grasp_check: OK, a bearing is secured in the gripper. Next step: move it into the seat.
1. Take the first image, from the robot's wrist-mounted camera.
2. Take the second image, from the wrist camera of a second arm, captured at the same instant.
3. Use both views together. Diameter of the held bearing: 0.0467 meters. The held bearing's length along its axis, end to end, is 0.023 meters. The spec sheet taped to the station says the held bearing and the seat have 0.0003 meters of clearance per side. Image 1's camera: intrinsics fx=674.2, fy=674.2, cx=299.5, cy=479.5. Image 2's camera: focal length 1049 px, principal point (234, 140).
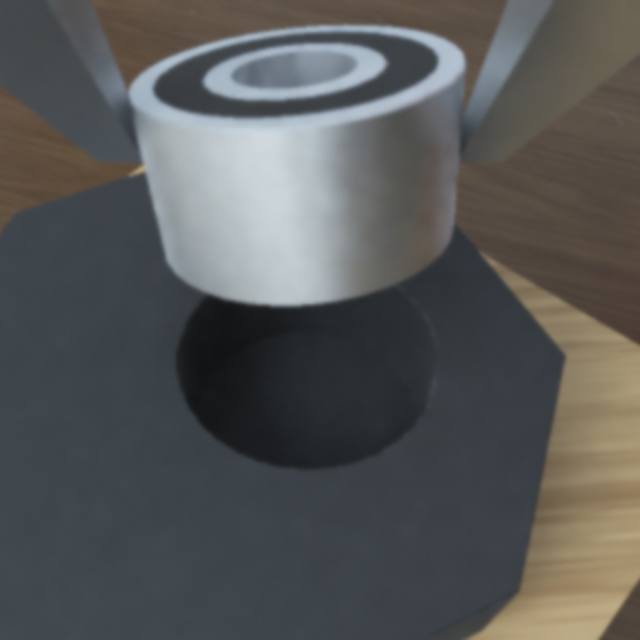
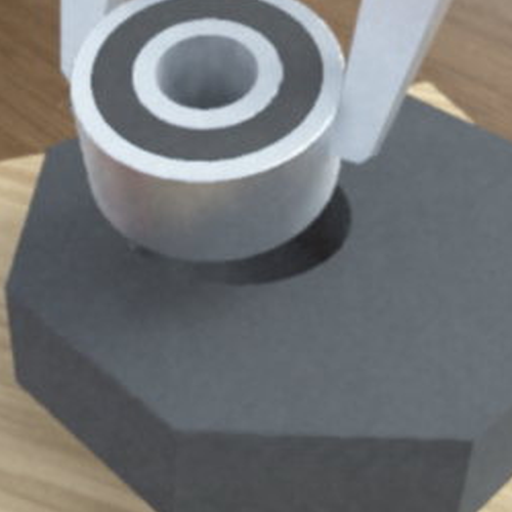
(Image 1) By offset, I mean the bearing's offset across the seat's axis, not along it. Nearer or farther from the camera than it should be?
farther

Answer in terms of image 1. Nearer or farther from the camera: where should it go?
nearer

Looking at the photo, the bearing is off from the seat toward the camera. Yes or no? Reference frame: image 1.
No

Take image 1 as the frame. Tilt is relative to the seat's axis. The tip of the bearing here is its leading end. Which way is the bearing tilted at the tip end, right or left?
Right

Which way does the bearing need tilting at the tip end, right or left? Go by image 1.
Left

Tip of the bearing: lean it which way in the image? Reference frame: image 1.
Left

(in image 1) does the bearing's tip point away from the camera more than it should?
no
